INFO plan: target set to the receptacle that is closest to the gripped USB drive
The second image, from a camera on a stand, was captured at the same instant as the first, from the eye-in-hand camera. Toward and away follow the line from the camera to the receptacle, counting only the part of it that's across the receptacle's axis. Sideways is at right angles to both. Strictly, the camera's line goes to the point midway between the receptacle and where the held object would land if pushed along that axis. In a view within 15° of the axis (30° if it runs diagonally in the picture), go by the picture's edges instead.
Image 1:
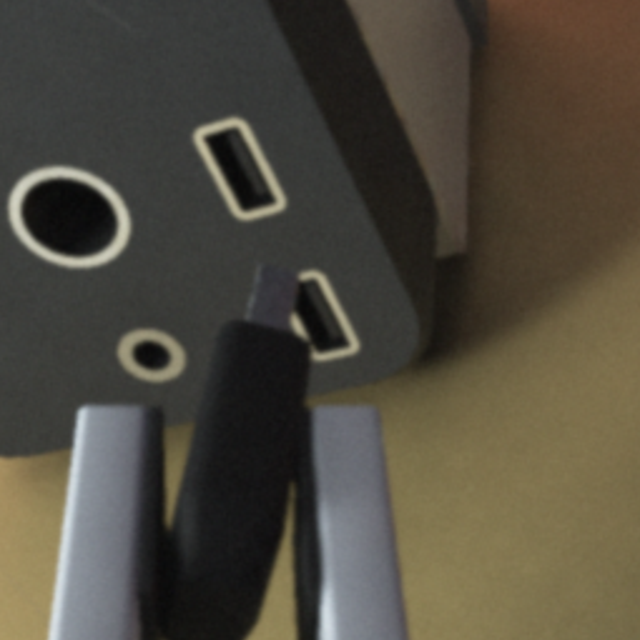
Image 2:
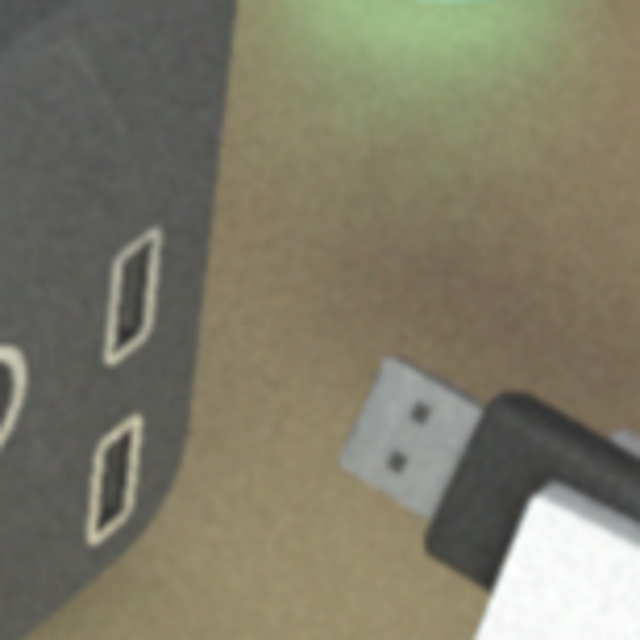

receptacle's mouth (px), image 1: x=240, y=170
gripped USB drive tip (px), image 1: x=270, y=307
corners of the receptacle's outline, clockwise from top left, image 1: x=200, y=135, x=238, y=124, x=279, y=203, x=242, y=213
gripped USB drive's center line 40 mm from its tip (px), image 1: x=206, y=619
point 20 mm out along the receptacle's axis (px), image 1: x=213, y=271
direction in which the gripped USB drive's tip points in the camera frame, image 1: [0.16, -0.51, 0.85]
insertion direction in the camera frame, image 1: [0.16, -0.51, 0.85]
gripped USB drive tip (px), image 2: x=370, y=409
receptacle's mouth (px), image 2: x=132, y=296
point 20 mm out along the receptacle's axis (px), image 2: x=295, y=394
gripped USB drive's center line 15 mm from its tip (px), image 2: x=499, y=486
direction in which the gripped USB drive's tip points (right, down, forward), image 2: [-0.72, -0.40, 0.56]
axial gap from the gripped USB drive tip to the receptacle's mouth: 24.7 mm
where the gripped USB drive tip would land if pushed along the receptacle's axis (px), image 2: x=169, y=290
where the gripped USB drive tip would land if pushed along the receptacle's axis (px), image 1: x=297, y=176
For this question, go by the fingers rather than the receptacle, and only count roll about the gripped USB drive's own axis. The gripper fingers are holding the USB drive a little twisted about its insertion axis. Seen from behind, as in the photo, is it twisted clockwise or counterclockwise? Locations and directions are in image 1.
Clockwise
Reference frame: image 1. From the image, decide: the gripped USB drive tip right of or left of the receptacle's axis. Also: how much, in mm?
right, 7.1 mm
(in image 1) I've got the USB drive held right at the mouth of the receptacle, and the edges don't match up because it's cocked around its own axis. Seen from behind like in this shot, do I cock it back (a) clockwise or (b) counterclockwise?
b
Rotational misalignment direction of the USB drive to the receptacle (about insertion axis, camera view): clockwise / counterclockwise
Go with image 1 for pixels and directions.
clockwise
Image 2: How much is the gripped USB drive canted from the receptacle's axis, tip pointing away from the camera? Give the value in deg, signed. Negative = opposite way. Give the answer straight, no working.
0.0
